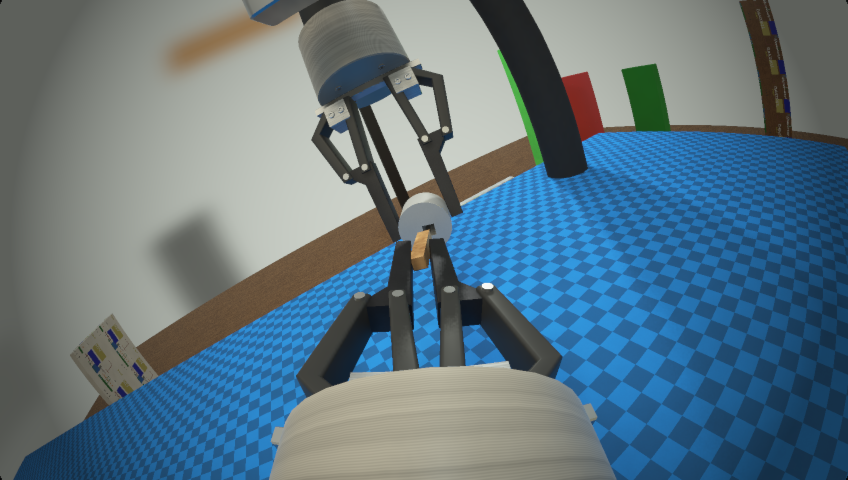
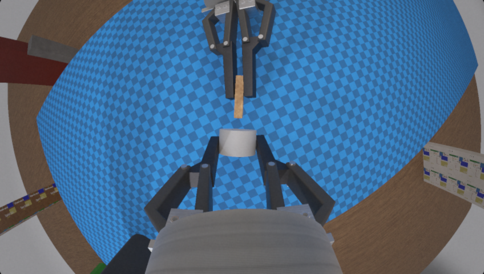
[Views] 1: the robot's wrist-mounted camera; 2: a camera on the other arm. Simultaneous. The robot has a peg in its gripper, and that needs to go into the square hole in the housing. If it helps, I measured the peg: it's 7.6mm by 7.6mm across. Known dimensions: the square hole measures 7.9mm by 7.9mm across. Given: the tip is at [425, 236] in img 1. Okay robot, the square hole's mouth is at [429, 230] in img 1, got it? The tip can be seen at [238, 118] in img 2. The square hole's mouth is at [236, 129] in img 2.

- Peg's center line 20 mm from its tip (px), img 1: [422, 248]
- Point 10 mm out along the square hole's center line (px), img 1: [429, 236]
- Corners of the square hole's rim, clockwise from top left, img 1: [421, 226], [433, 223], [436, 234], [424, 237]
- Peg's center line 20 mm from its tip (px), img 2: [239, 97]
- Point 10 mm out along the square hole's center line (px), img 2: [236, 119]
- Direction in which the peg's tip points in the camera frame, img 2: [-0.05, 0.98, 0.19]
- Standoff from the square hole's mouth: 11.0 mm
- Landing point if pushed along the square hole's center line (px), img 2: [237, 129]
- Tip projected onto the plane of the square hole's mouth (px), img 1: [425, 229]
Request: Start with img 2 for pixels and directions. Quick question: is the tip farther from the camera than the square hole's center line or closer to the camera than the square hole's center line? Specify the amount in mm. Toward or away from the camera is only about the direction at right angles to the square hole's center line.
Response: 1.5 mm closer
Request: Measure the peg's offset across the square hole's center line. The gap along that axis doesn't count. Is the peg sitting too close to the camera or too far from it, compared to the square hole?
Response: Too close
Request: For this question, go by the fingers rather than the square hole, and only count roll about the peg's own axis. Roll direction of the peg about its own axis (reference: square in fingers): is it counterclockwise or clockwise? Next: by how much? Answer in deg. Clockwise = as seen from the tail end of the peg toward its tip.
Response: 13.5 degrees counterclockwise
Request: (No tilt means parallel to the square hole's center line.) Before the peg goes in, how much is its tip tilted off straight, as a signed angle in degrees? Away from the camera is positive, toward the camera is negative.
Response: +5.5°
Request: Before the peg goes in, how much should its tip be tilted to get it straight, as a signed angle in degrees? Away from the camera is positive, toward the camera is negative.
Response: -5.5°
